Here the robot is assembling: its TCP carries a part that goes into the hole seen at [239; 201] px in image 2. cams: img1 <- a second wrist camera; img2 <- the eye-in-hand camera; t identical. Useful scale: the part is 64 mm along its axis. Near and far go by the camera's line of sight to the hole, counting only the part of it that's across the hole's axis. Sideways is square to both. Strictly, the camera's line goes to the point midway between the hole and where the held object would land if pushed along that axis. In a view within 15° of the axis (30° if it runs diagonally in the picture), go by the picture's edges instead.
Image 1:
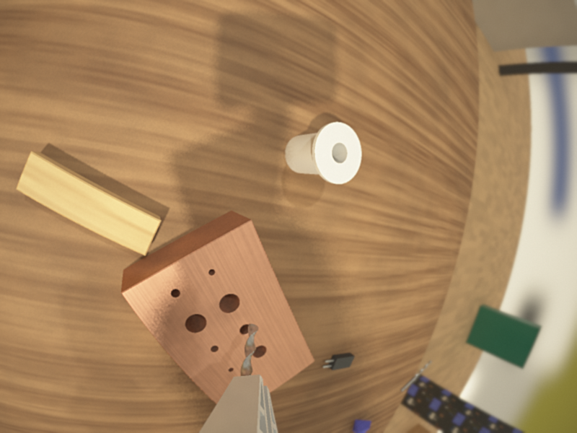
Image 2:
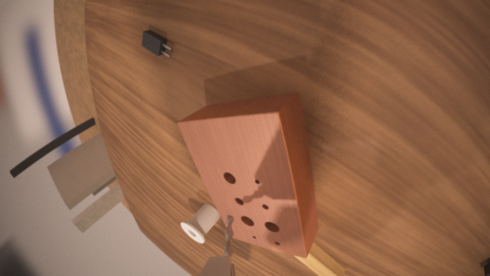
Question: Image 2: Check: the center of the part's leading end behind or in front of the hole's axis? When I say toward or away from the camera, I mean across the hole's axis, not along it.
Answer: behind

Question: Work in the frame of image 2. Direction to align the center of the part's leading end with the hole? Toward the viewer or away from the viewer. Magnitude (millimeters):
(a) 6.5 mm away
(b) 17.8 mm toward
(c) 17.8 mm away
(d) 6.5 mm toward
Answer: d

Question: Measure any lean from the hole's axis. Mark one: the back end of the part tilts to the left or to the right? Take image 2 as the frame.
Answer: right

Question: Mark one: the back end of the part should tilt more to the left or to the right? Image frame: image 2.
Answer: left

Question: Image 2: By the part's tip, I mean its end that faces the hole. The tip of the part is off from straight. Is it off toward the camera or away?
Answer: away
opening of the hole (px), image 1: [245, 329]
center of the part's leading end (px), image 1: [253, 325]
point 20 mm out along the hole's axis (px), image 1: [265, 354]
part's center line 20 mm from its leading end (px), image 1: [247, 362]
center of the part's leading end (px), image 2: [230, 216]
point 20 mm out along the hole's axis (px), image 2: [218, 227]
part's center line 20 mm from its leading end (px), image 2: [229, 244]
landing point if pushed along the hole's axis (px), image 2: [237, 207]
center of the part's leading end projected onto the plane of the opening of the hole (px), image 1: [246, 317]

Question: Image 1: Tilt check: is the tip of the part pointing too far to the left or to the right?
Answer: right

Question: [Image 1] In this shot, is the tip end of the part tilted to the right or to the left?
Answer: It's tilted to the right.

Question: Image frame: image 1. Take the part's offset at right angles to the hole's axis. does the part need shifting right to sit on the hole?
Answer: no

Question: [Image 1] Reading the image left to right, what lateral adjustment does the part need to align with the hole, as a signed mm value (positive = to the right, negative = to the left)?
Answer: -3.9 mm
